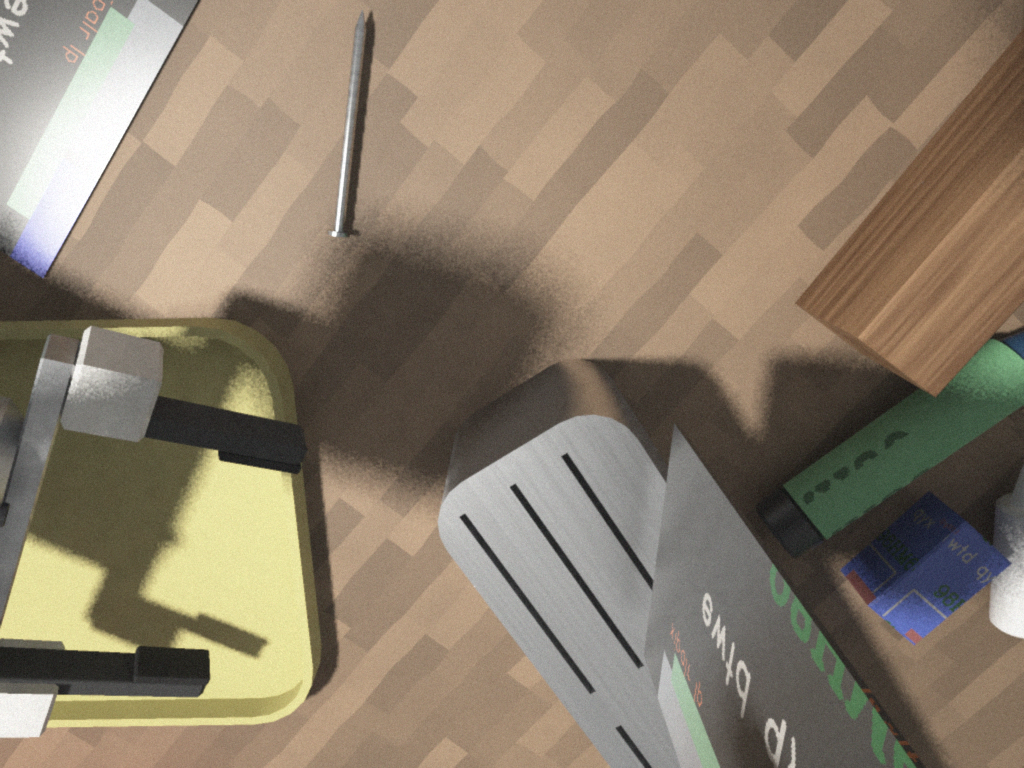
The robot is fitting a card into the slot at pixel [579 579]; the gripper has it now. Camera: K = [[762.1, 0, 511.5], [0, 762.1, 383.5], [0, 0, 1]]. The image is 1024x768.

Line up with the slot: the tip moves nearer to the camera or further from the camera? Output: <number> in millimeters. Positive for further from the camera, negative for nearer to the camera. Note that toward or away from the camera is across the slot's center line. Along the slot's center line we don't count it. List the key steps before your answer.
Tip at (660, 545), slot at (579, 579)
Gap along the axis ≈ 8.4 mm
Pushed straight in, it lands at (652, 525)
Its miss has a component of 35.9 px nearer to the camera
Scale that way ≈ 4.04 px/mm
Offset = 35.9 / 4.04 = 8.9 mm
Final answer: 8.9

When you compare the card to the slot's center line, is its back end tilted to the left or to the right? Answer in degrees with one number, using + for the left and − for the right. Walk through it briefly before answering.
Tip at (660, 545)
50 mm back along its center line: (741, 721)
If it were straight, that would be at (723, 716)
The difference has a component of 16.5 px to the right
At about 7.01 px/mm, that's 16.5 / 7.01 = 2.4 mm
Its back end leans asin(2.4 / 50) = 3° that way, so its tip points to the left
Final answer: -3

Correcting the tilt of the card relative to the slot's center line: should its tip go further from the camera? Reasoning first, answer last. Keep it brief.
If it were straight, the card would be seen about 31° from end-on
It's seen about 33° from end-on
Its back end leans 33 - 31 = 2° further from the camera, so its tip points nearer to the camera
Final answer: yes

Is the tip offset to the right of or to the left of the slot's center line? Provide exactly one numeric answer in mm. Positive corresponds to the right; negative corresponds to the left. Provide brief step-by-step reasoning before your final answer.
Tip at (660, 545), slot at (579, 579)
Gap along the axis ≈ 8.4 mm
Pushed straight in, it lands at (652, 525)
Its miss has a component of 84.6 px to the right
Scale that way ≈ 4.56 px/mm
Offset = 84.6 / 4.56 = 18.6 mm
Final answer: 18.6

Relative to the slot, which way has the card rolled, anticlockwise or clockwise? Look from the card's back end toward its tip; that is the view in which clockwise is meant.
clockwise

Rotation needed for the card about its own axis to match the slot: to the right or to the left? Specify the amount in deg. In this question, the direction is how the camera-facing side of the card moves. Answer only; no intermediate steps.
left, 36°
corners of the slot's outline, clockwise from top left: (511, 489), (517, 486), (642, 663), (636, 666)
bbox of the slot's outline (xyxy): [511, 486, 642, 666]
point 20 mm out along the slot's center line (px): (587, 634)
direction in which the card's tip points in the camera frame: [-0.05, -0.31, 0.95]
